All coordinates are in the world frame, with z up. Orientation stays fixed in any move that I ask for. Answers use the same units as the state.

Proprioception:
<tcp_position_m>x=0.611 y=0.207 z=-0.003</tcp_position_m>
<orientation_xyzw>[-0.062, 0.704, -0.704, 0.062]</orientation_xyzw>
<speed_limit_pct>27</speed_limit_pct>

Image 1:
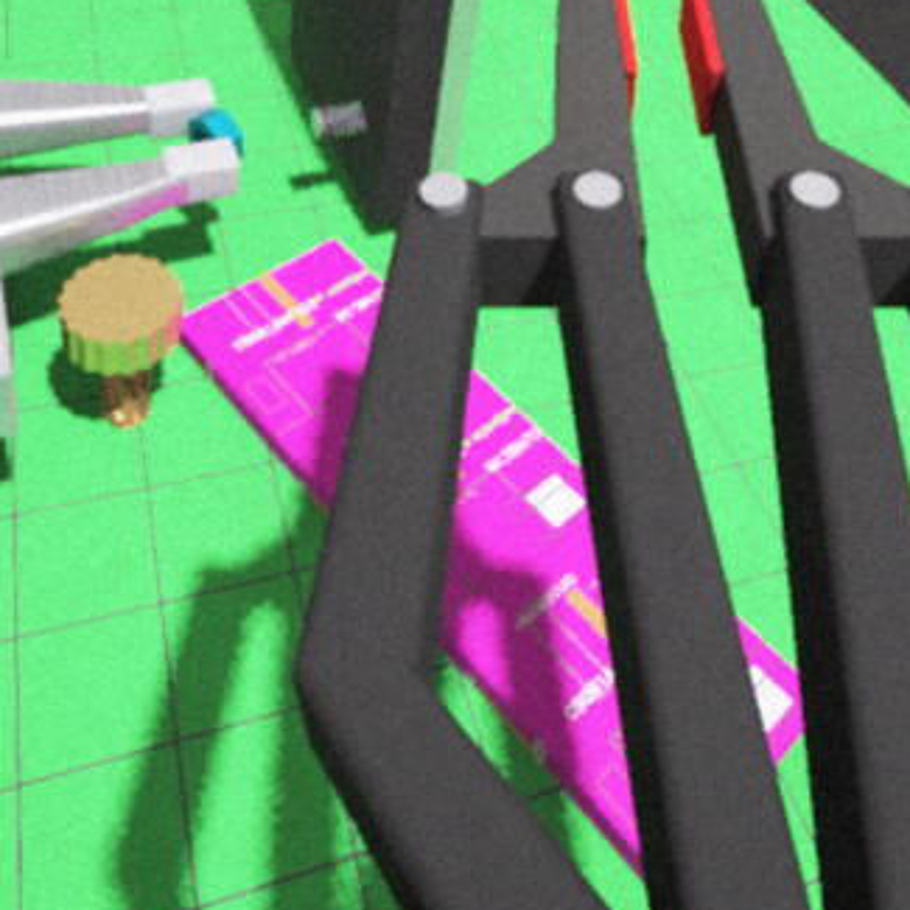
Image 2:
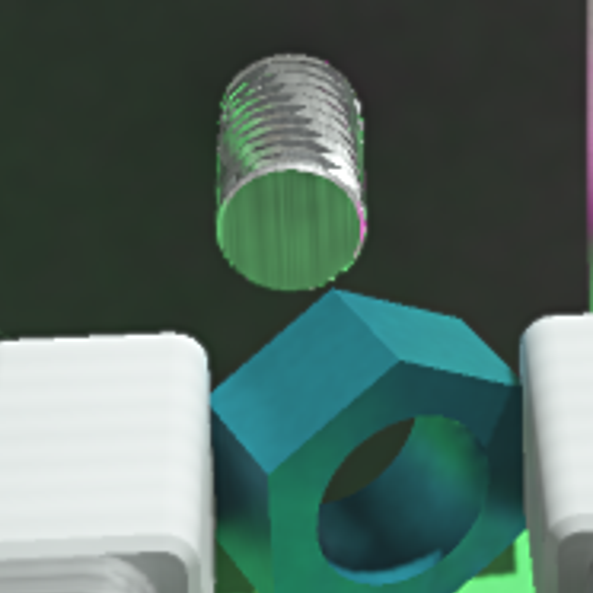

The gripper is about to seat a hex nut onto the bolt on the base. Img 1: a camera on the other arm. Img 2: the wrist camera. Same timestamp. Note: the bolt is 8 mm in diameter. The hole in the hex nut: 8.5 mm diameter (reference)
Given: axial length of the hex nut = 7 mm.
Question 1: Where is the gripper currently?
x=0.611 y=0.207 z=-0.003
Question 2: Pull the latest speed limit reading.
27%
